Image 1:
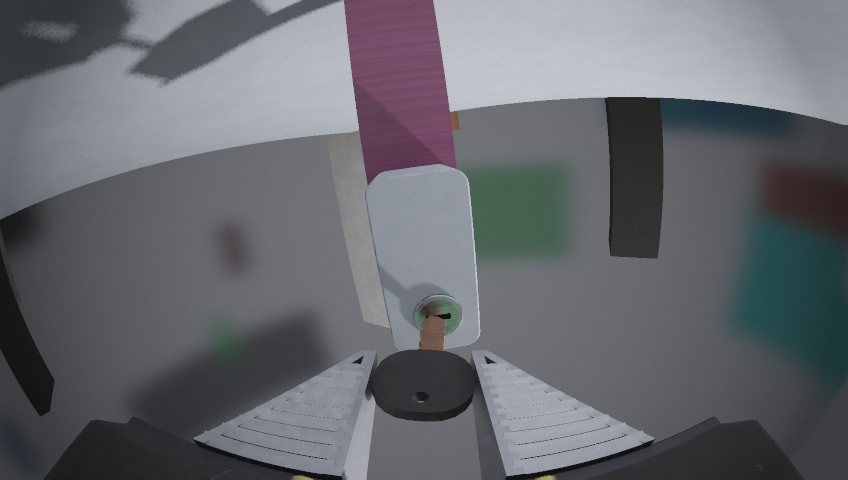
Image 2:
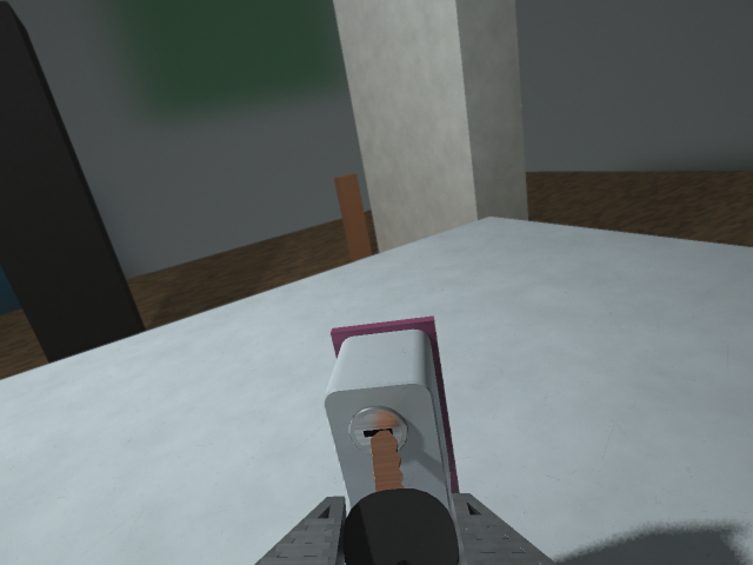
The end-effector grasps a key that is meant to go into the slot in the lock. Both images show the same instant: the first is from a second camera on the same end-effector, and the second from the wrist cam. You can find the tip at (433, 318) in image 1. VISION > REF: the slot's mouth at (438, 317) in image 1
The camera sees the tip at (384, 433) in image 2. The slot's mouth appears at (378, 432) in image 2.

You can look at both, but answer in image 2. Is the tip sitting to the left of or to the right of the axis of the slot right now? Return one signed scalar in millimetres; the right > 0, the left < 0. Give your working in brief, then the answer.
Tip at (384, 433), slot at (378, 432)
Gap along the axis ≈ 0.4 mm
Pushed straight in, it lands at (384, 432)
Its miss has a component of 6.0 px to the right
Scale that way ≈ 3.17 px/mm
Offset = 6.0 / 3.17 = 1.9 mm
Final answer: 1.9
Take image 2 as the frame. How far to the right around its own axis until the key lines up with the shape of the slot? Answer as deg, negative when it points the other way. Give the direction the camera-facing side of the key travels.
-7
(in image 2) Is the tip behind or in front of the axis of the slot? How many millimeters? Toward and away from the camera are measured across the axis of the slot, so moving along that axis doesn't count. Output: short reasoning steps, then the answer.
Image 2: tip at (384, 433), slot at (378, 432)
Image 1: tip at (433, 318), slot at (438, 317)
Let g be the gap along the axis, d the offset away from image 2's camera, and s the offset to the right in image 2
s ≈ 1.9 mm
In image 2 it looks -0.1 mm out along the axis: 0.64 g + 0.77 d - 0.01 s = -0.1
In image 1 it looks 0.1 mm out along the axis: 0.53 g - 0.8 d - 0.3 s = 0.1
Solving: g = 0.5 mm, d = -0.5 mm
Final answer: 0.5 mm in front
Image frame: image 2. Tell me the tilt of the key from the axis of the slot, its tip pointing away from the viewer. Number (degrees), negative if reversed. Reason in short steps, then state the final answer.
If it were straight, the key would be seen about 40° from end-on
It's seen about 42° from end-on
Its rear end leans 42 - 40 = 2° away from the viewer, so its tip points toward the viewer
Final answer: -2
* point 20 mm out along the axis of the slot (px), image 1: (446, 349)
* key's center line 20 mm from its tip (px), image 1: (429, 348)
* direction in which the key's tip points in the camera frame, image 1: [0.10, -0.24, 0.97]
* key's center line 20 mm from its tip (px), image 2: (391, 484)
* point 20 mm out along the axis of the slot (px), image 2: (371, 481)
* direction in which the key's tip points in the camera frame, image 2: [-0.08, -0.40, 0.91]
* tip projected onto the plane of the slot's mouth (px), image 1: (433, 318)
